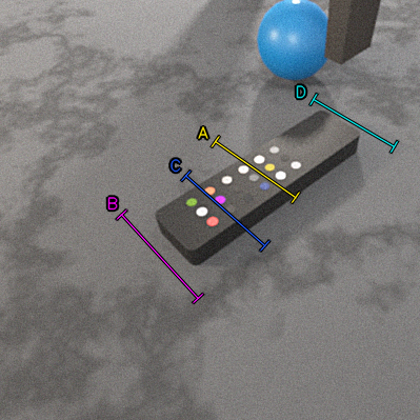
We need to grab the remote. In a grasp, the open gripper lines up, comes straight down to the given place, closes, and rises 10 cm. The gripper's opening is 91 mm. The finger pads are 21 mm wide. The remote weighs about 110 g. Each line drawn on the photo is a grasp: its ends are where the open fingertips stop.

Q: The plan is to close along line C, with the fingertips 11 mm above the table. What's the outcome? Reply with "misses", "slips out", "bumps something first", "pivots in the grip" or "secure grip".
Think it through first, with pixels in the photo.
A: Open fingertips: (185, 175) and (264, 245)
Way in: clear.
The fingers overlap it by 7 mm from their tips.
Width at the pads: 45 mm
Once gripped, the pads press on it head-on.
Weight: about 110 g
Center of mass: (266, 178), 44 mm horizontally from the middle of where it's gripped
The pads can hold that.
Answer: secure grip
